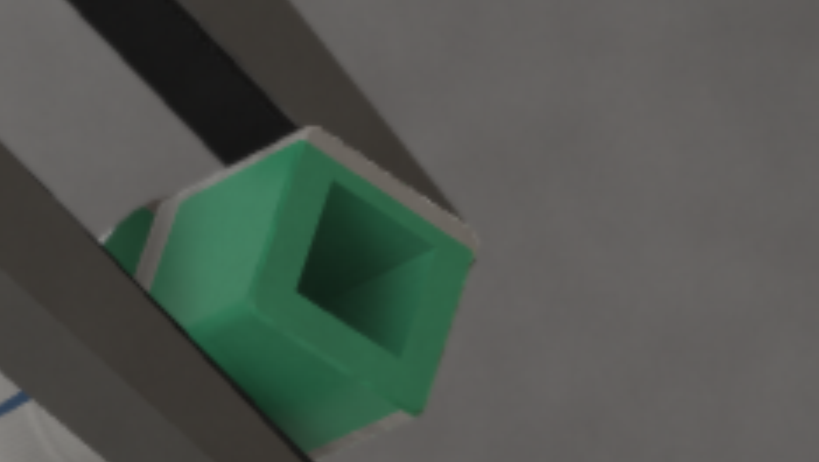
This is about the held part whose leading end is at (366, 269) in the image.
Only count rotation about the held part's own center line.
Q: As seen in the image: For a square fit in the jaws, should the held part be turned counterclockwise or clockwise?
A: clockwise
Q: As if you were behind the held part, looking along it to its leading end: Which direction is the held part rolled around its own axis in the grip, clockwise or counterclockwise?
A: clockwise
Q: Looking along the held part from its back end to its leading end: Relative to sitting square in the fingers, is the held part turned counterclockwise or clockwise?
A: clockwise
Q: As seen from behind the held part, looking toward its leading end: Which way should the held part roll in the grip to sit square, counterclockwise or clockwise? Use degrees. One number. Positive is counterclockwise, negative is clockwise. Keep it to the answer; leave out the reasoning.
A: 15
